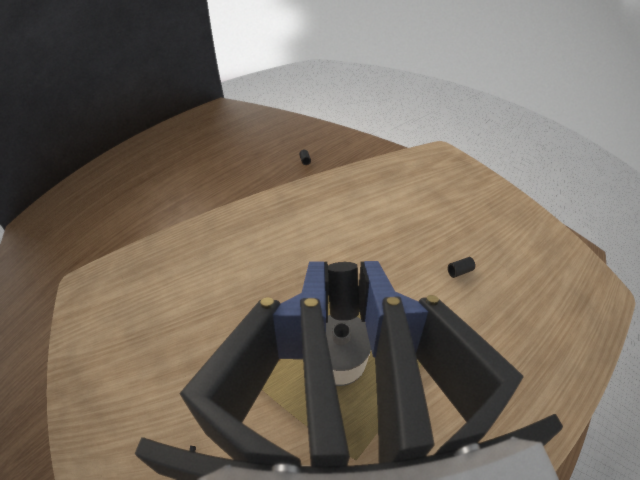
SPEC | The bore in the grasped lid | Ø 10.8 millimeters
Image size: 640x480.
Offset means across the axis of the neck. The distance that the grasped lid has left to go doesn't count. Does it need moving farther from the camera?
No.
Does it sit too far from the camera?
Yes.
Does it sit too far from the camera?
Yes.
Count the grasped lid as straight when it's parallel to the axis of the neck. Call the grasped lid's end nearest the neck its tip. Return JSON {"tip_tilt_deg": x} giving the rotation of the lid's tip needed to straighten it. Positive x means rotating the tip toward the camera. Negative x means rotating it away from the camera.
{"tip_tilt_deg": -33}
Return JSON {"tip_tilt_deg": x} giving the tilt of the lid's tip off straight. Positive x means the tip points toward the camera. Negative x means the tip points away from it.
{"tip_tilt_deg": 33}
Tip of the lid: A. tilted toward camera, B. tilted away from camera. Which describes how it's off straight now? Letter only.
A
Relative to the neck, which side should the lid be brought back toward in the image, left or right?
Left
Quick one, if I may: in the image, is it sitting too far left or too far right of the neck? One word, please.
right
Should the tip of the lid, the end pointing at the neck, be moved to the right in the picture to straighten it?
No
